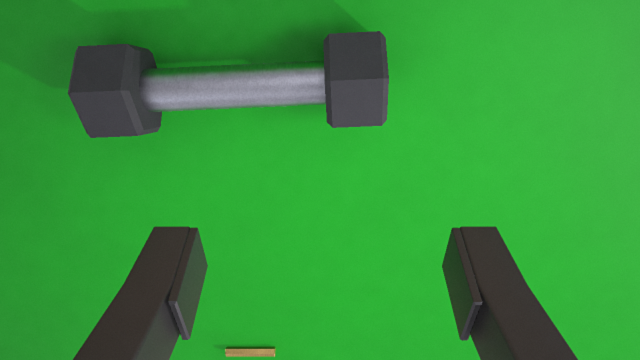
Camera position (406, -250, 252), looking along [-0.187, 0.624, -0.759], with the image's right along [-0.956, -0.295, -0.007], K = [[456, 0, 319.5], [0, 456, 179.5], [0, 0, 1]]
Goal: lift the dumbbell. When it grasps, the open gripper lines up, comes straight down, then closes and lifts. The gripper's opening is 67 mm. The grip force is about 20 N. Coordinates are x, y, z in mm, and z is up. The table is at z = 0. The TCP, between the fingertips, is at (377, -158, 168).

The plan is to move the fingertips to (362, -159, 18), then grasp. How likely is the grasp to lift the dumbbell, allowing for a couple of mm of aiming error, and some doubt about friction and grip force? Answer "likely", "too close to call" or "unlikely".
too close to call

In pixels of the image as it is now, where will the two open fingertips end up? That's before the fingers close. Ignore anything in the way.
(288, 37) and (415, 37)
